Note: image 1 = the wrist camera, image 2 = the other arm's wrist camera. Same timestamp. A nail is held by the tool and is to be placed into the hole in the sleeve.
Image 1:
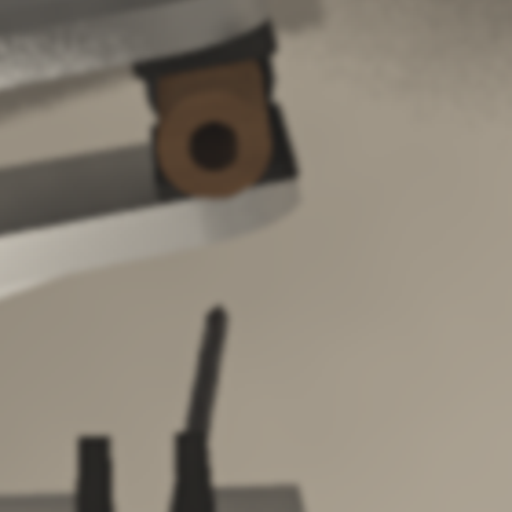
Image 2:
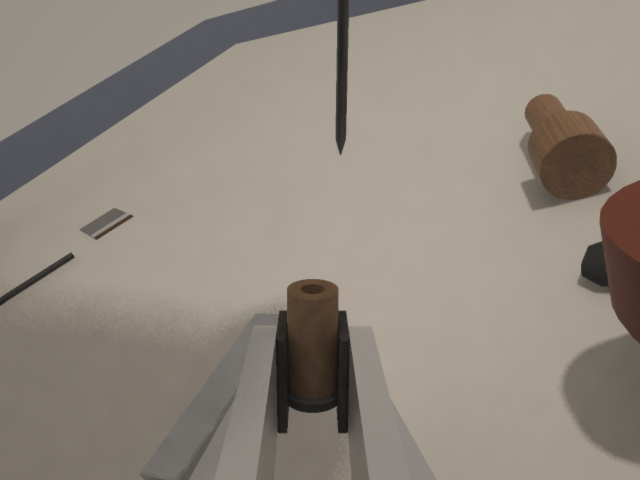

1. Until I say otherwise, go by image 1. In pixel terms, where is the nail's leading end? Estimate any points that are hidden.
(219, 305)

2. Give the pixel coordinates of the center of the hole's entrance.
(213, 146)

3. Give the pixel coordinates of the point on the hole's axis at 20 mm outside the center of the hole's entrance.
(218, 215)

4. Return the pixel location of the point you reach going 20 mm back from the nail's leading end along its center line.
(201, 404)

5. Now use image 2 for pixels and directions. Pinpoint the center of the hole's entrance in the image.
(312, 288)

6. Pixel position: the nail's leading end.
(340, 154)

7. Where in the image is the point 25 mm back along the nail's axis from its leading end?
(343, 12)

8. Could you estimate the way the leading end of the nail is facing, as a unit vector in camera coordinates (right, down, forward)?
[0.00, 0.90, 0.43]

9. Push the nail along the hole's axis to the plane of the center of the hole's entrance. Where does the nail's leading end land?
(338, 290)

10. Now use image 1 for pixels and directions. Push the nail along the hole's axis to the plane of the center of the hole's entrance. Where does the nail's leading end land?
(213, 200)

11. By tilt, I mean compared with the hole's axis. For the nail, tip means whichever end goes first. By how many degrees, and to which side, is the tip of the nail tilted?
5.1° to the right

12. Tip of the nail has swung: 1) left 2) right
2

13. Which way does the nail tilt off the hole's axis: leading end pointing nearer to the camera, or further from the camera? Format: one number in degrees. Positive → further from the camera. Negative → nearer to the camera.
-0.5

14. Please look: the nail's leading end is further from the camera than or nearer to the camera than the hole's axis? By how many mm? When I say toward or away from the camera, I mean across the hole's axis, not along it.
further, 5.2 mm

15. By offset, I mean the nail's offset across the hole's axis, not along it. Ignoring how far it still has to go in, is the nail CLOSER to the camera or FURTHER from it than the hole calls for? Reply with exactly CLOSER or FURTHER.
FURTHER

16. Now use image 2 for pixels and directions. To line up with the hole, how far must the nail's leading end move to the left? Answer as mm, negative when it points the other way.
5.2
